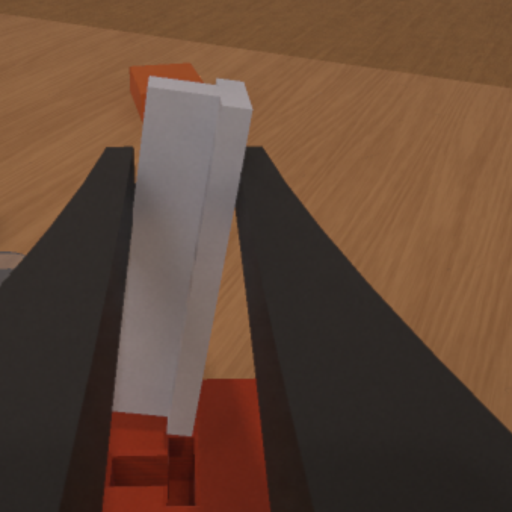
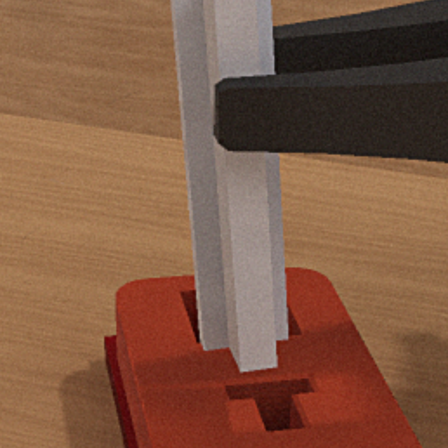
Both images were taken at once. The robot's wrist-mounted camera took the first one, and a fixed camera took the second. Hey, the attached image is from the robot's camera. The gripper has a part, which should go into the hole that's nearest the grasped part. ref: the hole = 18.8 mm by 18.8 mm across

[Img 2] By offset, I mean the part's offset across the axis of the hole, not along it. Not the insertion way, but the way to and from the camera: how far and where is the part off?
2 mm too close to the camera
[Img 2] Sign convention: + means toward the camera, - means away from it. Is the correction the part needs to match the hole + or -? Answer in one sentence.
The correction is -.
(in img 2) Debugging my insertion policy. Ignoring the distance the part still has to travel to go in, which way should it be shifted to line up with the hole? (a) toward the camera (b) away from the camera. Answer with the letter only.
b
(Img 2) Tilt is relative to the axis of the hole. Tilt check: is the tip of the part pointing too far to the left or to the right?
right
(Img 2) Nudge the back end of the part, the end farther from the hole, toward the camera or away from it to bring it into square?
Toward the camera
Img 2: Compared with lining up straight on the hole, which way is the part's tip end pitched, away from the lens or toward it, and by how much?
Toward the lens, 7°
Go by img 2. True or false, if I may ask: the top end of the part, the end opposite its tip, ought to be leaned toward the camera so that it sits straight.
True
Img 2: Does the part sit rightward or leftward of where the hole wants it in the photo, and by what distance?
Leftward, 6 mm
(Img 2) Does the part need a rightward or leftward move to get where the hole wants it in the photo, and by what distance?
Rightward, 6 mm
